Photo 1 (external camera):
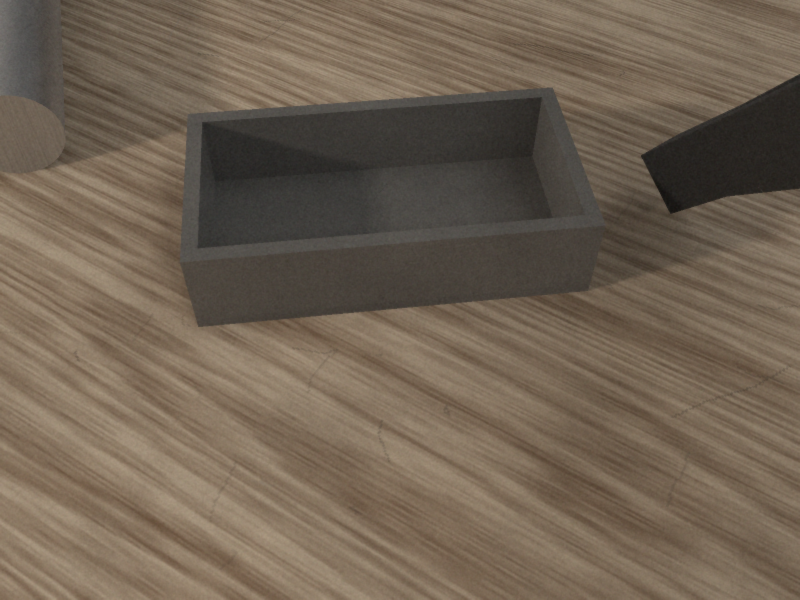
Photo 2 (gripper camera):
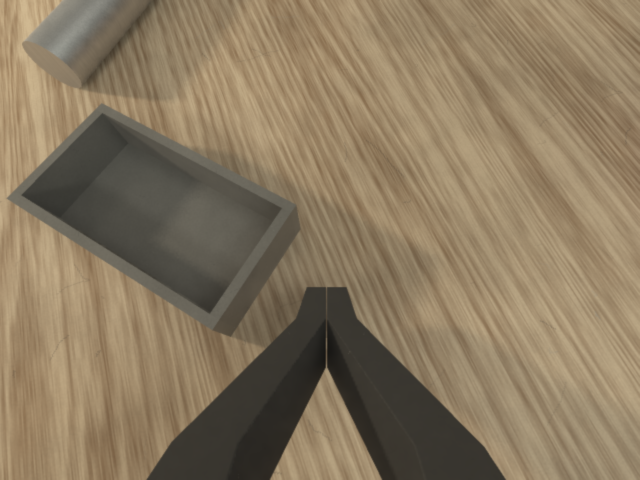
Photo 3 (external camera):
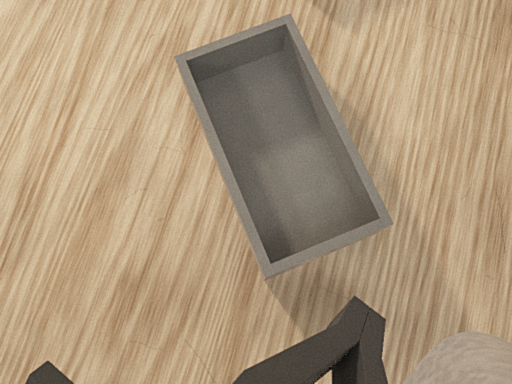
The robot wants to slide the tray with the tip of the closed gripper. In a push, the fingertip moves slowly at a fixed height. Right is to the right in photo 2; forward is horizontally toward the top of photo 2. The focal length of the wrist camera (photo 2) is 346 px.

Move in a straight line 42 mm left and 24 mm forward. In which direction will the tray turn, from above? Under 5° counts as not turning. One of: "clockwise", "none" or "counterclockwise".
none
